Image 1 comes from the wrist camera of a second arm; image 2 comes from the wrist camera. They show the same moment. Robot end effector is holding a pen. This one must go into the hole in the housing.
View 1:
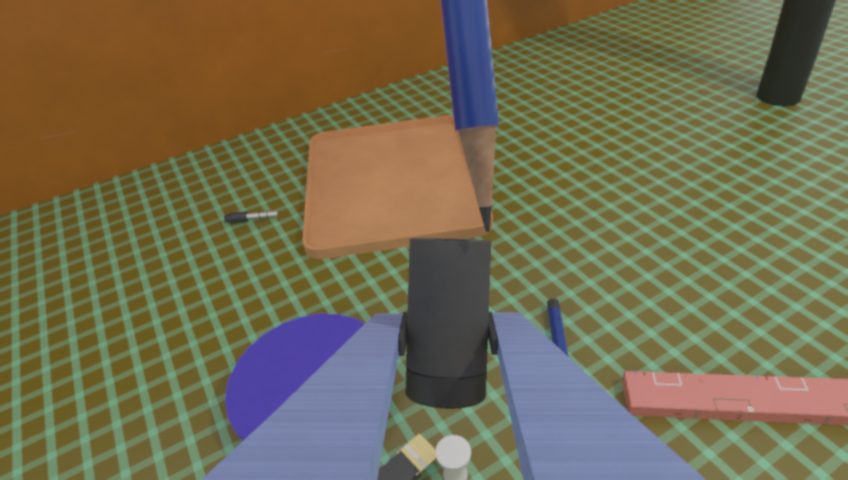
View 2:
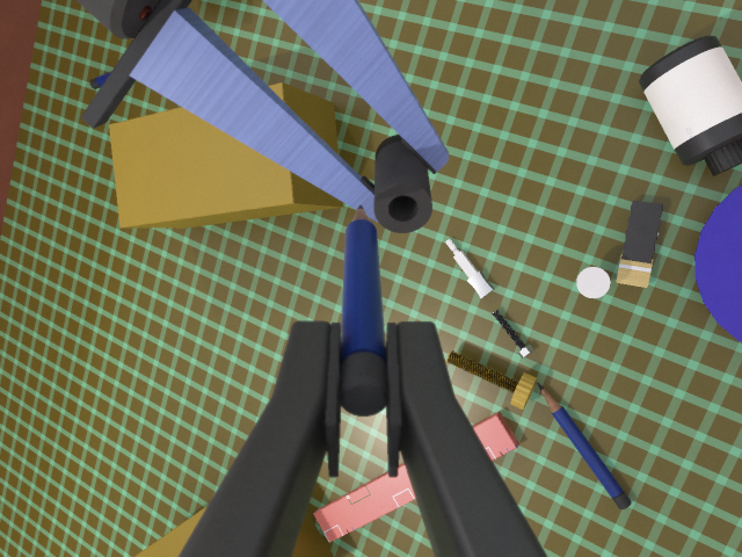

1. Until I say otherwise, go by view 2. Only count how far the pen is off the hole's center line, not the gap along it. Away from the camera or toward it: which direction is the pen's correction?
Away from the camera.

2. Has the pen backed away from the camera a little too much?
No

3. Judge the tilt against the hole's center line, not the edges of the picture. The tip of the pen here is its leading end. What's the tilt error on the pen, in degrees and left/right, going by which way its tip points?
2° left

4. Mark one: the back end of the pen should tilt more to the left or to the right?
left

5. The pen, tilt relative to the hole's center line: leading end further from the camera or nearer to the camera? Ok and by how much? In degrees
9 deg further

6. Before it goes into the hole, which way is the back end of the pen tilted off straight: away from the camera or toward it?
The back end is tilted 9° toward the camera.

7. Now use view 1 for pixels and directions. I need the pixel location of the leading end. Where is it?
(487, 231)

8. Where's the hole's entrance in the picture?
(450, 239)

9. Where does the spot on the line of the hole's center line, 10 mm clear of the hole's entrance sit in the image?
(451, 197)

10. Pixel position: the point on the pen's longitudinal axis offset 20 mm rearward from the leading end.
(478, 138)

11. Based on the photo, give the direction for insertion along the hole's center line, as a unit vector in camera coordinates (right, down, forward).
[-0.03, 1.00, 0.04]

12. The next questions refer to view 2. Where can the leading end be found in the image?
(360, 206)

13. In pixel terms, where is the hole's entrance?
(403, 208)

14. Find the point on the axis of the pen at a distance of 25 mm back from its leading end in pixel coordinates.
(361, 237)

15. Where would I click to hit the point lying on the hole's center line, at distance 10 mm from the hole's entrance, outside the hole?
(404, 224)

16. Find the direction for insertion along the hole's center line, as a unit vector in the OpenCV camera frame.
[0.01, -0.61, 0.79]

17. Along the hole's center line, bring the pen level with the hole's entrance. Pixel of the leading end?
(360, 202)

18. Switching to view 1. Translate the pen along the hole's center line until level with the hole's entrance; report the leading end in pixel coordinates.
(487, 242)
